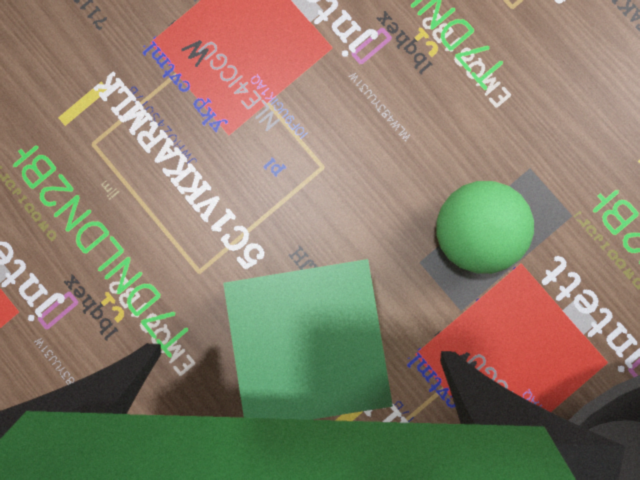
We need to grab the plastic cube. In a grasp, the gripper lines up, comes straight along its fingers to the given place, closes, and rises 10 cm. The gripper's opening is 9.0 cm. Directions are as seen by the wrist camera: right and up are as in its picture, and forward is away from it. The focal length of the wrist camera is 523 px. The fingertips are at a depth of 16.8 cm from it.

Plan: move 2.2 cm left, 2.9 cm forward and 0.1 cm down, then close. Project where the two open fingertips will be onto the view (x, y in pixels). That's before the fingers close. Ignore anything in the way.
[126, 335] and [364, 341]

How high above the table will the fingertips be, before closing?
3.2 cm

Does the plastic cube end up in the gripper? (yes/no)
no

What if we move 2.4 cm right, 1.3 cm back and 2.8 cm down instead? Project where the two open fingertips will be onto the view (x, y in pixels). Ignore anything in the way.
[226, 450] and [529, 459]
